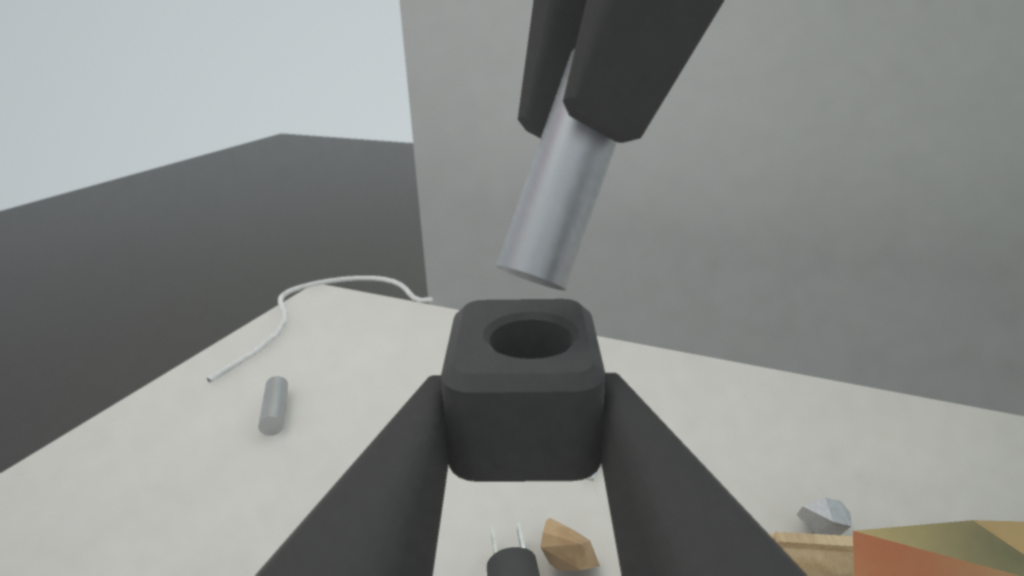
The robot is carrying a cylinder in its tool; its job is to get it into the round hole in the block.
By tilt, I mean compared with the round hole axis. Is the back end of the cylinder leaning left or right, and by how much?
Right, 20°
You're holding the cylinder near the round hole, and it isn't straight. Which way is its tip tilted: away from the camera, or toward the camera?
toward
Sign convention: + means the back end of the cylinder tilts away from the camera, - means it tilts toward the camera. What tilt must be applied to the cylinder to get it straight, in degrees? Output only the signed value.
-29
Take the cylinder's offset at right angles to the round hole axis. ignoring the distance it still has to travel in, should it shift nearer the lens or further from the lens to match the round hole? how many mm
nearer the lens, 2.1 mm
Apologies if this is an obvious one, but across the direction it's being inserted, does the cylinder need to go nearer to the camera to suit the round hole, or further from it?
nearer
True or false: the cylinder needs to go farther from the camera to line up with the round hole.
False
